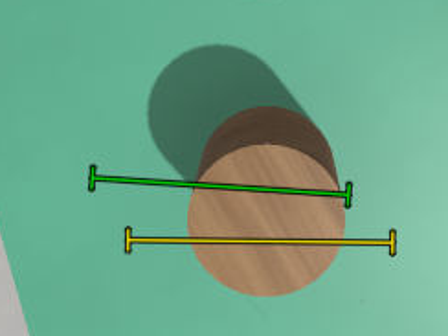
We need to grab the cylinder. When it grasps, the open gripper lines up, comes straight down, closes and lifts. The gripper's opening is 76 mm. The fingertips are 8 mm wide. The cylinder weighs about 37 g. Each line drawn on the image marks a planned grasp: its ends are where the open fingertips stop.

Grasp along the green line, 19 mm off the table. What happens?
It's held firmly, and lifts cleanly.
